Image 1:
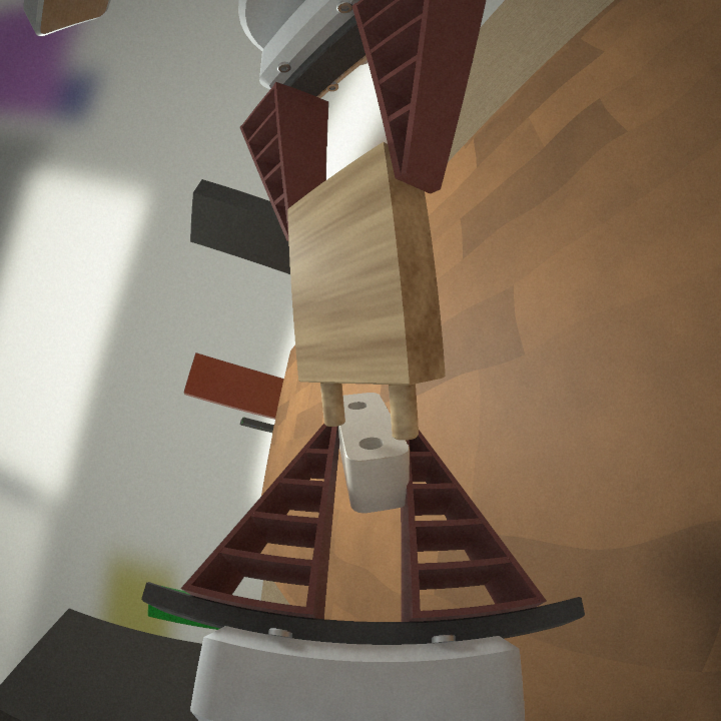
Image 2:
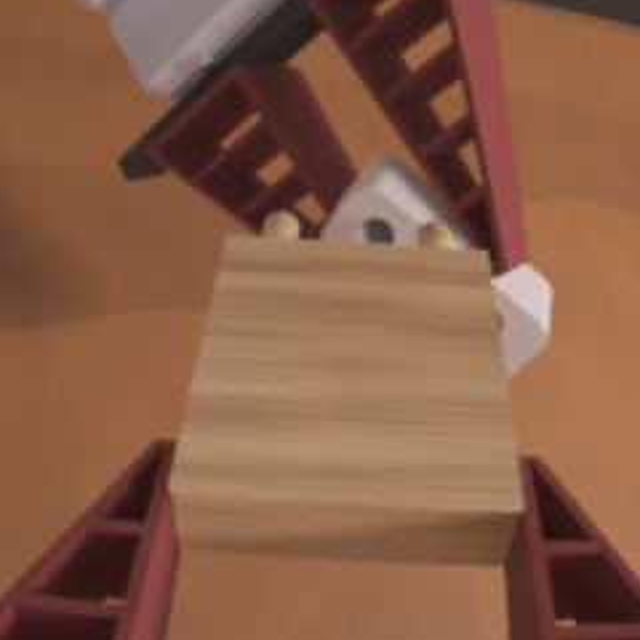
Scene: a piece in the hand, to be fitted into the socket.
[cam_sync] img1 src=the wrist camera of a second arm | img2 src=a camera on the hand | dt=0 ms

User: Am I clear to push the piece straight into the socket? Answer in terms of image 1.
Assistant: No. Swing the piece's back end 14° to the near side, pivoting on its leading end. Twist it 33° clockwise, as seen from its back end. Move the piece 0.6 mm left and 17.4 mm to the far side. Then slide it straight in.
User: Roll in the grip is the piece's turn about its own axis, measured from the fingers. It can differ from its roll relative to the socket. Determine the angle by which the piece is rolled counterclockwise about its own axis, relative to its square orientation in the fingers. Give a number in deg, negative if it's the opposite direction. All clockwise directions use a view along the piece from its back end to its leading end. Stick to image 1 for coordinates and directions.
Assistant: -1
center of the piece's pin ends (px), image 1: (366, 430)
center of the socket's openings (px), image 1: (363, 422)
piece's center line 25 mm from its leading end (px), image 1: (357, 331)
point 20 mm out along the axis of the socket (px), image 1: (359, 359)
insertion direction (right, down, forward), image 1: [0.06, 0.96, 0.27]
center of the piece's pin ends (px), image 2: (357, 228)
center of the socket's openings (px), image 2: (432, 279)
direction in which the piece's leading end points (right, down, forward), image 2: [0.06, -0.61, 0.79]
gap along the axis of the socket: 6.3 mm
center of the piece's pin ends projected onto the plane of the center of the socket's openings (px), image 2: (364, 214)
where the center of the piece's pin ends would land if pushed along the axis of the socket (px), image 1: (367, 451)
